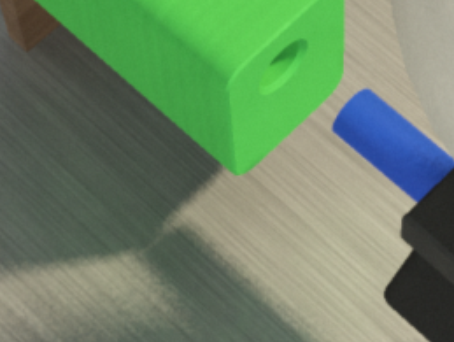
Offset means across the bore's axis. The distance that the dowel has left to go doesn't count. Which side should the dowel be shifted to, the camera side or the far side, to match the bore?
The camera side, 9.5 mm.
